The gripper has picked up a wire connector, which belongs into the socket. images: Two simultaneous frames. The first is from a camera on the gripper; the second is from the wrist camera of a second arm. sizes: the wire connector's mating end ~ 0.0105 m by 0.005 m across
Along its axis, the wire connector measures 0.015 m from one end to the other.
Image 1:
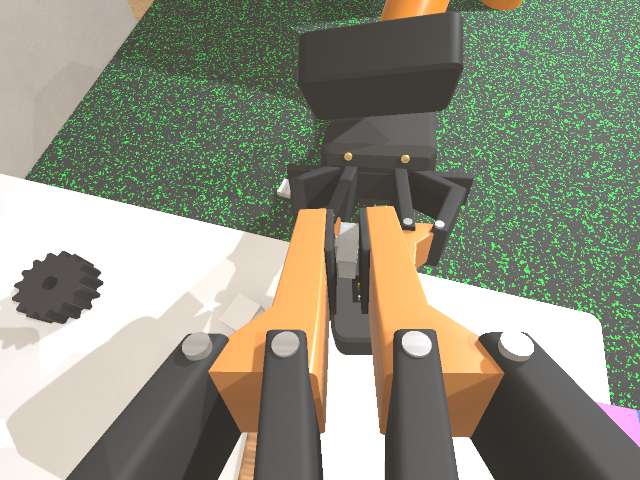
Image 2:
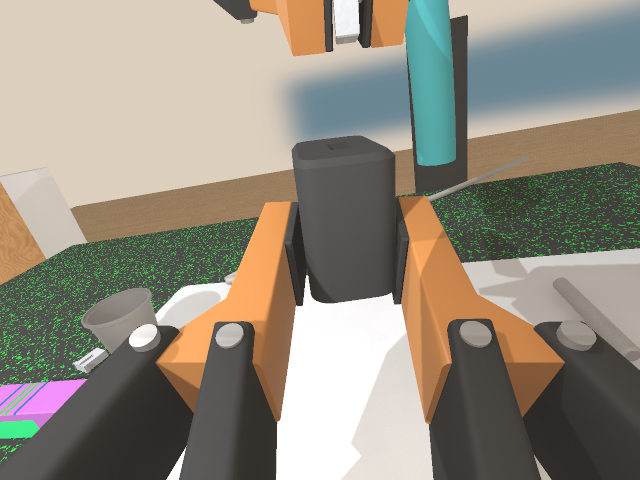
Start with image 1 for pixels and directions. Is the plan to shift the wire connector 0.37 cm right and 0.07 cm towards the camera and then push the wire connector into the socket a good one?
Not yet. Turn the wire connector 8° counterclockwise, as seen from its rear end. Then make that move, and guide it straight in.
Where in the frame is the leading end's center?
[348, 263]
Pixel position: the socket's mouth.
[359, 288]
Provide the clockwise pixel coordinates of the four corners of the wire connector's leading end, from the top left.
[342, 247], [358, 249], [355, 279], [339, 277]
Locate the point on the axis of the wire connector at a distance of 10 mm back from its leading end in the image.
[348, 249]
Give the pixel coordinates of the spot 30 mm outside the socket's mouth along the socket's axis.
[361, 256]
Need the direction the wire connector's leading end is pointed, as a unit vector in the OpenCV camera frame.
[0.09, 0.45, 0.89]
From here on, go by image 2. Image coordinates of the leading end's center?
[347, 40]
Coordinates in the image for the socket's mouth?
[338, 145]
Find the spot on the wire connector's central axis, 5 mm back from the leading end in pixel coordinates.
[345, 14]
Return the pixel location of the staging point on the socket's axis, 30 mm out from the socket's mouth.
[327, 6]
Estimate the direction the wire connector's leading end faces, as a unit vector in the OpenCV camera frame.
[0.10, 0.91, 0.41]
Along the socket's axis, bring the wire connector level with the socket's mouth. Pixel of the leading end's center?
[353, 144]
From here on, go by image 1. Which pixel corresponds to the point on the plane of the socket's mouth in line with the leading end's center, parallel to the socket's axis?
[349, 286]
